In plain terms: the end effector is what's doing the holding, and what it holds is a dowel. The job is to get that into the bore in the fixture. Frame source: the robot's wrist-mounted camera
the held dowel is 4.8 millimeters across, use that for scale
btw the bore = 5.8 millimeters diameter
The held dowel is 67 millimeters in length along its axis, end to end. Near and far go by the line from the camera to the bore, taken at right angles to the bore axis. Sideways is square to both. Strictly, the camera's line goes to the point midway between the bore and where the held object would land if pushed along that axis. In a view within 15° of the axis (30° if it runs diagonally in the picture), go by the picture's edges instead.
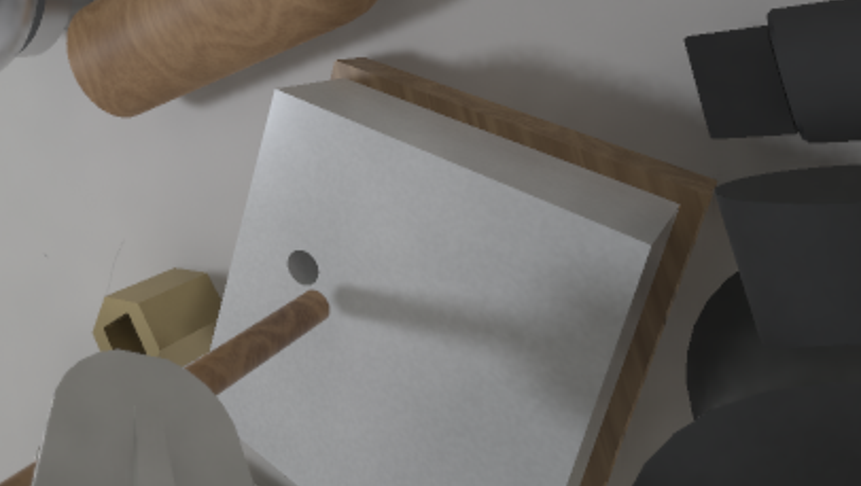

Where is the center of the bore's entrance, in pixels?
(302, 267)

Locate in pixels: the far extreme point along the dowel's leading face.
(305, 310)

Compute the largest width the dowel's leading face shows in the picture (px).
34 px

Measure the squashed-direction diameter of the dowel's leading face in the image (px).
24 px

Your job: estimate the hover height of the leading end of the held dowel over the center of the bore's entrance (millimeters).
4.2 mm

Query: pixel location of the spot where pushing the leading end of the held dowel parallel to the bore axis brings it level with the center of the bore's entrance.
(328, 297)

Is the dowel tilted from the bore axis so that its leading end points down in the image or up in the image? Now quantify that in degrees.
Up, 1°

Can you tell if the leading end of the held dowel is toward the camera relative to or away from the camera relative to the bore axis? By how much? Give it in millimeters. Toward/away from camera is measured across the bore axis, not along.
Toward, 1.4 mm

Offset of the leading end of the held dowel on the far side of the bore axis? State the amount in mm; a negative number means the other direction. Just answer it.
-1.4

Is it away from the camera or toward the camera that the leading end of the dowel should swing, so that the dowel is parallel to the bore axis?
Away

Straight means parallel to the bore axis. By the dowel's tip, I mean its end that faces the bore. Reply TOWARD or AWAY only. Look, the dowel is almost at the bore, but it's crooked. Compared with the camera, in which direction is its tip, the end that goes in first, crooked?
TOWARD
